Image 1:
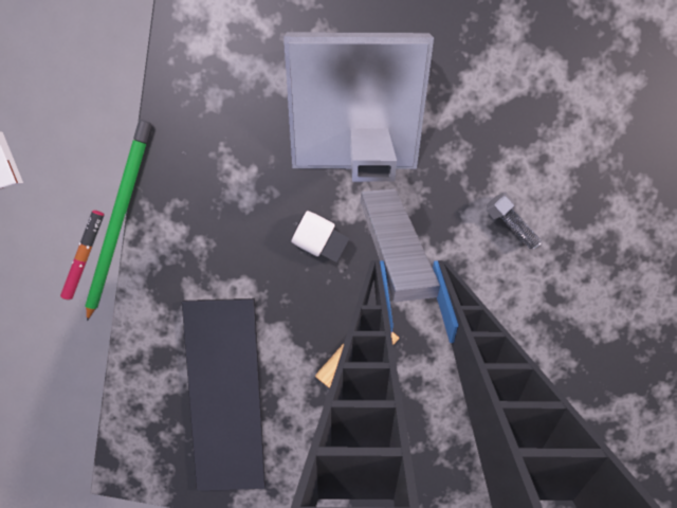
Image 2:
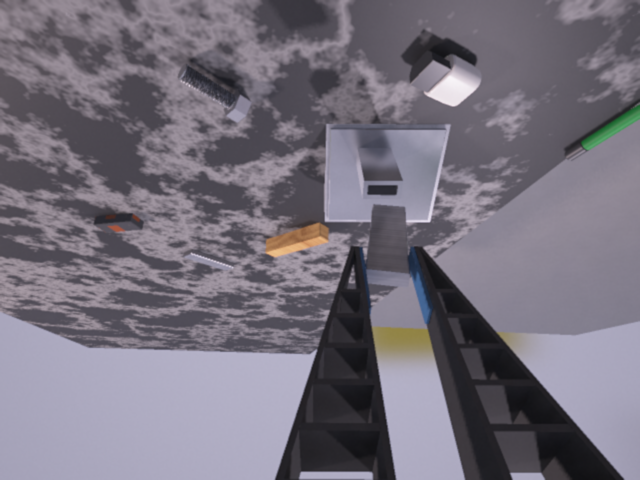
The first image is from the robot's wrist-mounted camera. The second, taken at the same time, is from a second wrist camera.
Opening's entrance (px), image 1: [374, 171]
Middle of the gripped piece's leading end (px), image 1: [378, 196]
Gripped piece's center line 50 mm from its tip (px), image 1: [406, 266]
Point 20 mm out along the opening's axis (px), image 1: [376, 188]
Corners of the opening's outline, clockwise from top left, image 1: [357, 165], [391, 165], [390, 177], [357, 177]
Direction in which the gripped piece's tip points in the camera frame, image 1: [-0.16, -0.68, 0.72]
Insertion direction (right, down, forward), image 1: [0.00, -0.60, 0.80]
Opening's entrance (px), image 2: [382, 190]
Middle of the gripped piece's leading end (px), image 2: [388, 211]
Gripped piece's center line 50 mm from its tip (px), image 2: [387, 259]
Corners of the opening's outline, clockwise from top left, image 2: [367, 184], [398, 184], [396, 195], [366, 195]
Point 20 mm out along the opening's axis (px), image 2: [387, 207]
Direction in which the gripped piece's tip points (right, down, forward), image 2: [0.17, -0.48, 0.86]
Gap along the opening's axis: 26 mm
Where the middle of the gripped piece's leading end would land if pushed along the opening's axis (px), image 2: [382, 188]
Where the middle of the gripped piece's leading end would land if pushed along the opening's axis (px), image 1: [374, 173]

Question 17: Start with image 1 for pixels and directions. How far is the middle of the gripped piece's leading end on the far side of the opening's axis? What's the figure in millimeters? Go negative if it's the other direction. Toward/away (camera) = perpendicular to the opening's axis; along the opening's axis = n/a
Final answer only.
1

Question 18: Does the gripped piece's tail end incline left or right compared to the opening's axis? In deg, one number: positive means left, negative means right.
-8

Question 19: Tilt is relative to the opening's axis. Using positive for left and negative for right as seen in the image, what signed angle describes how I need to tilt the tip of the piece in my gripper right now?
-8°

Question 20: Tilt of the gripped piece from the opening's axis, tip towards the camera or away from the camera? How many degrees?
Towards, 9°

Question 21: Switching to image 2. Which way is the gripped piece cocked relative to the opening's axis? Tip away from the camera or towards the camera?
Away

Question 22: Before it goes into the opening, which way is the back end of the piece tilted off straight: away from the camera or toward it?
The back end is tilted 10° toward the camera.
